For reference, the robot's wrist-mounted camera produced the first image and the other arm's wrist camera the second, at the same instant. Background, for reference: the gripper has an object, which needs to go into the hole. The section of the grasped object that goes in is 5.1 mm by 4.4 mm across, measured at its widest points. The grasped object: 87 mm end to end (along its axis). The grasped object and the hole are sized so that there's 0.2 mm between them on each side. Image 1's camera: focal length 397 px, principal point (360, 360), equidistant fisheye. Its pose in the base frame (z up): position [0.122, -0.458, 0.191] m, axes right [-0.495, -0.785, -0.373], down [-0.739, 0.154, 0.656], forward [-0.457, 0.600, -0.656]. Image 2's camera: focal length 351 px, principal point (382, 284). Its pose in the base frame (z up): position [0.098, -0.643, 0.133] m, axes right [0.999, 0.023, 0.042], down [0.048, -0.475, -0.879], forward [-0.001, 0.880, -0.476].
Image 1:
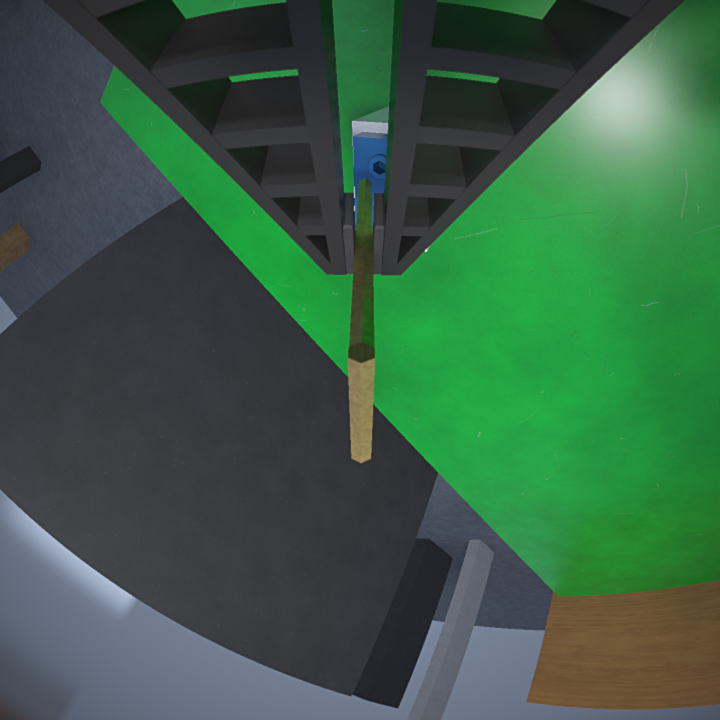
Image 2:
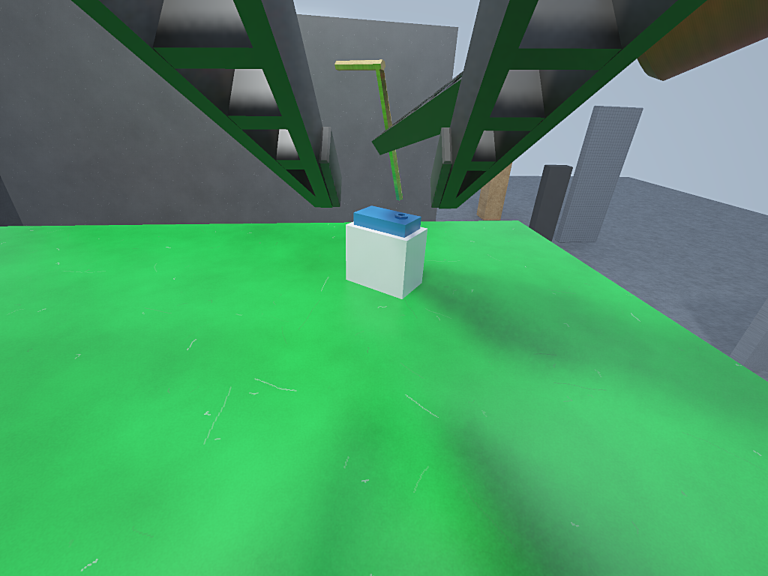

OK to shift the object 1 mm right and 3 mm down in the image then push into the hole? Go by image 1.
No. That move goes the wrong way. Swing the object's back end 21° left, pivoting on its tip. Move the object 1 mm right and 3 mm up in the image. Then slide it straight in.
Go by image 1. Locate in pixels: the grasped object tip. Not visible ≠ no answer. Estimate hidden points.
(365, 184)
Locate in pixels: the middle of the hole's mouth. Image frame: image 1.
(379, 167)
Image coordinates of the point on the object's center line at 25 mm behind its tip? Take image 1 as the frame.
(364, 213)
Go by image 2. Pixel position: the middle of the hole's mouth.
(401, 214)
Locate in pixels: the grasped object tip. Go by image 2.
(399, 198)
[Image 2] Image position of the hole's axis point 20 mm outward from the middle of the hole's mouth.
(403, 186)
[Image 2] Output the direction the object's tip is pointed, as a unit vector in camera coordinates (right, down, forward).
[0.17, 0.69, 0.70]
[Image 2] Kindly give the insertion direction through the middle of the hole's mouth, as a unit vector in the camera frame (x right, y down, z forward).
[-0.04, 0.88, 0.48]
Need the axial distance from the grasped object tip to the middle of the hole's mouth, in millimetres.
11
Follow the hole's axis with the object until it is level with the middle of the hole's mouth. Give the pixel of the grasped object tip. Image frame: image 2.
(398, 213)
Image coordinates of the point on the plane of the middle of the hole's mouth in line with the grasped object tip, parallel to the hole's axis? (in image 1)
(376, 175)
